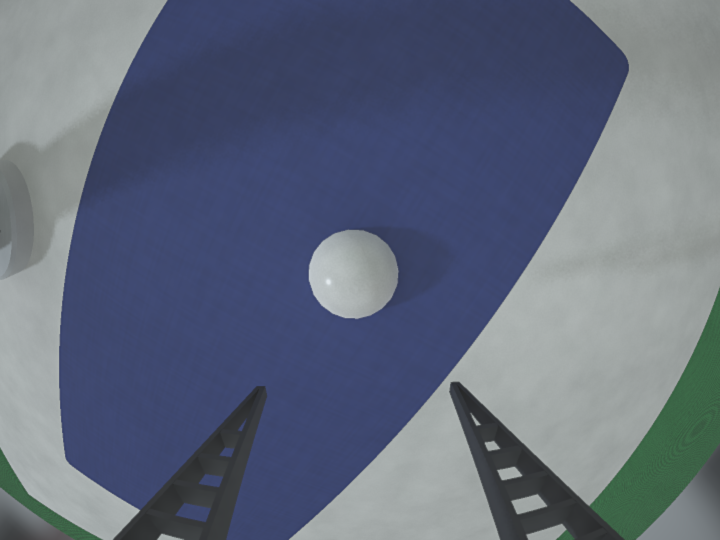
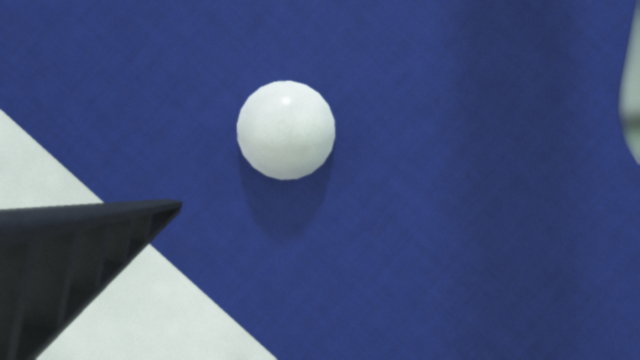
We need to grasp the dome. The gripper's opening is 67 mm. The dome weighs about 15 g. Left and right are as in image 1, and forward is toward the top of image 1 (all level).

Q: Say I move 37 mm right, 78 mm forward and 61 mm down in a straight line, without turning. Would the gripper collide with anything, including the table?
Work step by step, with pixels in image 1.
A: Path of the gripper's tip: (358, 392) to (434, 164)
Height above the table: 67 mm to 6 mm
Nothing is in the way.
Answer: No
